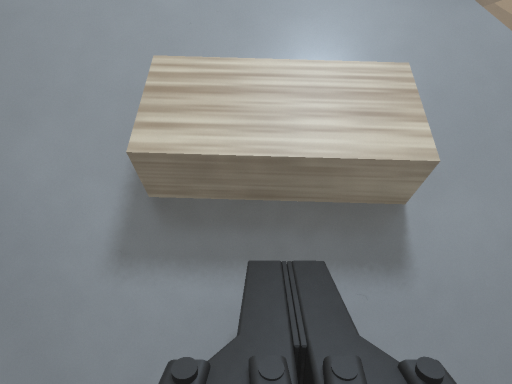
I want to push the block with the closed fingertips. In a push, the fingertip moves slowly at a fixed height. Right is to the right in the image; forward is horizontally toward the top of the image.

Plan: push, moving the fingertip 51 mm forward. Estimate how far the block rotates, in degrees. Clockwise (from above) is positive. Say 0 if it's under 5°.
0

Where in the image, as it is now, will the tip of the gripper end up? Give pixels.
[278, 148]

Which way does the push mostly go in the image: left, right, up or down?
up

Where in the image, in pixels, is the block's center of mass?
[279, 129]

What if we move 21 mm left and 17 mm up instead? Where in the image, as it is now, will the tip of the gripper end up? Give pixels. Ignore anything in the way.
[207, 266]
